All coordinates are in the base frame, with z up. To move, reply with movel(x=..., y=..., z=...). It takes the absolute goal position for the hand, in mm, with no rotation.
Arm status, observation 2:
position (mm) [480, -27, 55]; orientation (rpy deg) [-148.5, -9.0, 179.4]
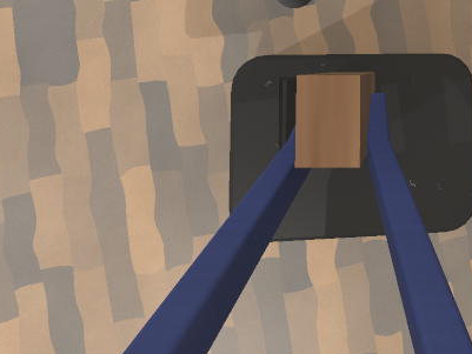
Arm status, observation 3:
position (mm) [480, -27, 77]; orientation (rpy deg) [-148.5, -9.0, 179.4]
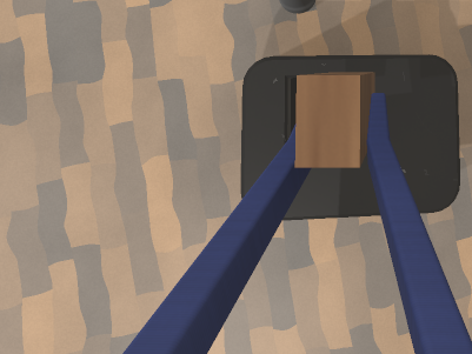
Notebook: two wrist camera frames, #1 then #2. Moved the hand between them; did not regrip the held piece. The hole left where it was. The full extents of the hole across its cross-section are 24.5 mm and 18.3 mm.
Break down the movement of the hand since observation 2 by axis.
[0, 0, 22]
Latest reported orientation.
[-148.5, -9.0, 179.4]
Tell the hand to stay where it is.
movel(x=480, y=-27, z=77)
